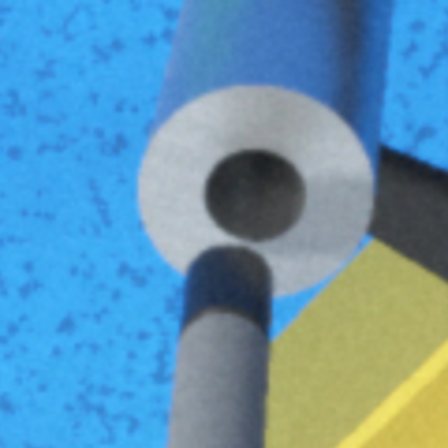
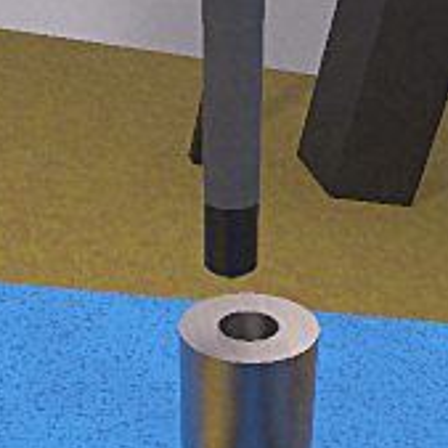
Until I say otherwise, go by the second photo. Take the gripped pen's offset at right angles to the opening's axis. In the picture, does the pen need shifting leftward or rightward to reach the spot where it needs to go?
It needs shifting rightward.
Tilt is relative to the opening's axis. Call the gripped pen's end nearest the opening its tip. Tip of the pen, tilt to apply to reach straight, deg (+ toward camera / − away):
4°
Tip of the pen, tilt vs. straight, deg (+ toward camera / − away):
-4°
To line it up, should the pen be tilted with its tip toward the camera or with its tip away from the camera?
Tilt it 4° with its tip toward the camera.
